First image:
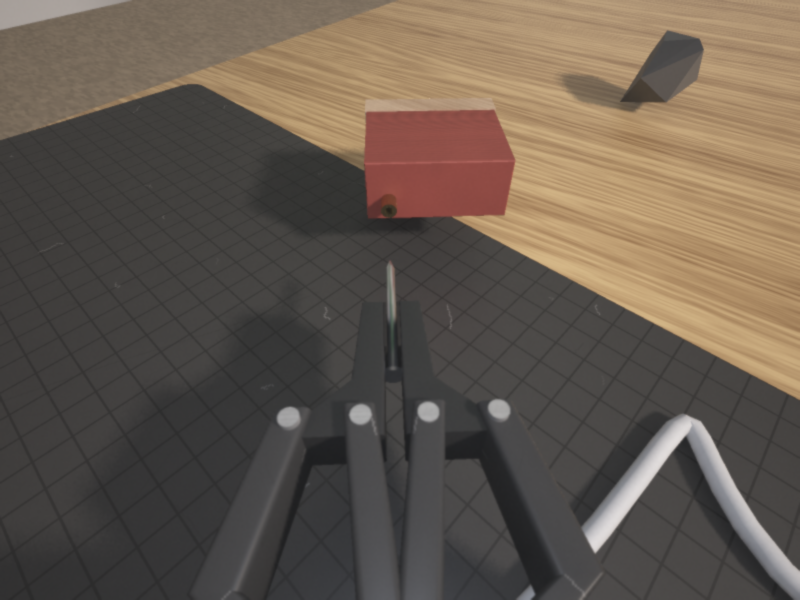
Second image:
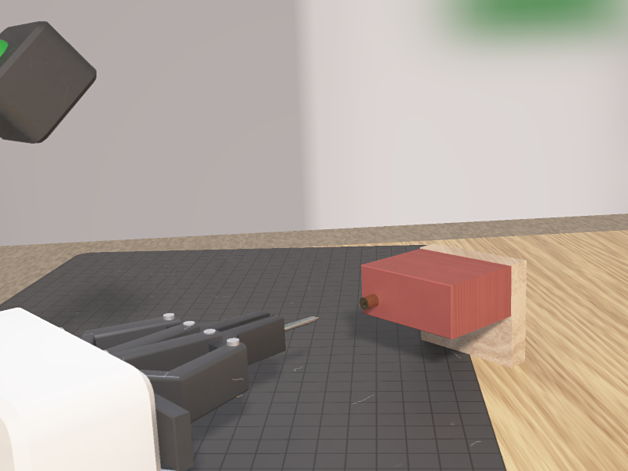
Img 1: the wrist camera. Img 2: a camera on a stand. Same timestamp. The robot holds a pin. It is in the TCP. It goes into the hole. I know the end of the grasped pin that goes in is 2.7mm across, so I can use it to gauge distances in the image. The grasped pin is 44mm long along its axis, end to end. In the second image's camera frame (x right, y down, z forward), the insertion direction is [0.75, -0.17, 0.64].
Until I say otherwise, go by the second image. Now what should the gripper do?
It's lined up and straight, so push it straight in.
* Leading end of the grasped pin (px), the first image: [389, 260]
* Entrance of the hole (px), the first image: [389, 211]
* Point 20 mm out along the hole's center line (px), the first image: [390, 246]
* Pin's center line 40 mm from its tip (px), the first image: [393, 362]
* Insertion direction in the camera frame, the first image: [-0.04, -0.72, 0.69]
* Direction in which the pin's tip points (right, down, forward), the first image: [-0.04, -0.72, 0.69]
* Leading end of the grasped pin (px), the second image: [318, 317]
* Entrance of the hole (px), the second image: [363, 303]
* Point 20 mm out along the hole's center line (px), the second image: [331, 313]
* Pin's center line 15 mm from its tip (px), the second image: [292, 326]
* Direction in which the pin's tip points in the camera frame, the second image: [0.75, -0.17, 0.64]
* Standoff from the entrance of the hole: 27.3 mm
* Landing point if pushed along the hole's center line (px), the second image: [363, 303]
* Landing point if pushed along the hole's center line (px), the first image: [388, 211]
